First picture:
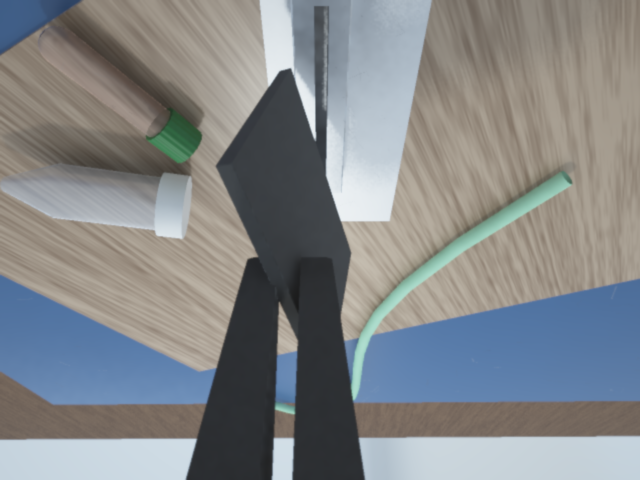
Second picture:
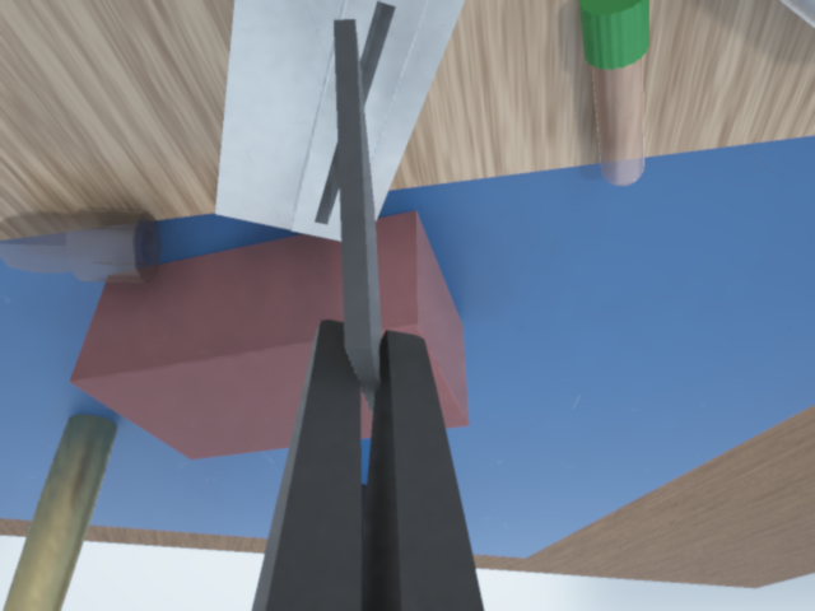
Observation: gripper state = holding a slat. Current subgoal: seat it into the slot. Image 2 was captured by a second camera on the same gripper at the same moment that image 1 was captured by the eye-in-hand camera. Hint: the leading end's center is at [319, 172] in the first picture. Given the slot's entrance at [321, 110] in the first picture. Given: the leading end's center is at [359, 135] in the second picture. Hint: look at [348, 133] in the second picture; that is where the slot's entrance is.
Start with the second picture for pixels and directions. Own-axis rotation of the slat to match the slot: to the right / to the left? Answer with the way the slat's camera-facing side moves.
right

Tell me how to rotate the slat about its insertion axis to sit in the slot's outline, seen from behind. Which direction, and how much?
Clockwise, 18.1 degrees
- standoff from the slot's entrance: 13 mm
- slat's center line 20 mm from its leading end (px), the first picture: [307, 212]

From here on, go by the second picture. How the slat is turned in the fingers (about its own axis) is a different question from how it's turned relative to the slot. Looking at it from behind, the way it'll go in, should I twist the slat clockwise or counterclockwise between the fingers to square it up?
clockwise

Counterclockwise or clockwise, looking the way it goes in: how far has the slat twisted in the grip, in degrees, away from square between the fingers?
counterclockwise, 16.8 degrees
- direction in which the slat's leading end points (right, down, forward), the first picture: [0.16, -0.61, 0.78]
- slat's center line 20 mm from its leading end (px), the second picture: [363, 231]
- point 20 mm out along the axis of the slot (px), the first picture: [321, 162]
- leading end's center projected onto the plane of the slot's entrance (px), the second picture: [362, 92]
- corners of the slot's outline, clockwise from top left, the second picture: [377, 0], [395, 6], [327, 225], [314, 222]
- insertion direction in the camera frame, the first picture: [0.00, -0.81, 0.58]

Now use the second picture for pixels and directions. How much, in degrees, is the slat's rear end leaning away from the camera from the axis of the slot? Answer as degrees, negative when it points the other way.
17.6

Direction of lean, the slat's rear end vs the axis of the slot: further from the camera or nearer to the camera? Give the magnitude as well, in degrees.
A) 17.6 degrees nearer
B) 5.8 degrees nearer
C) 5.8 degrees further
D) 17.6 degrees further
D

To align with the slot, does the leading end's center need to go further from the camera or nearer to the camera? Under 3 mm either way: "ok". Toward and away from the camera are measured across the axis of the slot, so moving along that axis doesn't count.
further

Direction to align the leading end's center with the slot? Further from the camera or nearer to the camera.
further
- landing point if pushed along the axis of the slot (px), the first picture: [319, 139]

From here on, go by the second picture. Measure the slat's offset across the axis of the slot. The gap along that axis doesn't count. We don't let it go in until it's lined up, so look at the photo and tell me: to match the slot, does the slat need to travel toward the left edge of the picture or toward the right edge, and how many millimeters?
Toward the left edge, 2 mm

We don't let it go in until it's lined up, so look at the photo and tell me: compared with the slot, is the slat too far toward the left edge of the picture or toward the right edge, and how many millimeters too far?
Toward the right edge, 2 mm

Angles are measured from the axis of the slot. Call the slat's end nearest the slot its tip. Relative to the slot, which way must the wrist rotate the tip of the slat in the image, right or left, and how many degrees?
Right, 6.1 degrees

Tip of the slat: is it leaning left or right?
Left.
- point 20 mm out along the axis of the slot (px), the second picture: [342, 198]

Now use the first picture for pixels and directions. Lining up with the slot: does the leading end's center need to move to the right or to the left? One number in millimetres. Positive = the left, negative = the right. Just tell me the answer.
0
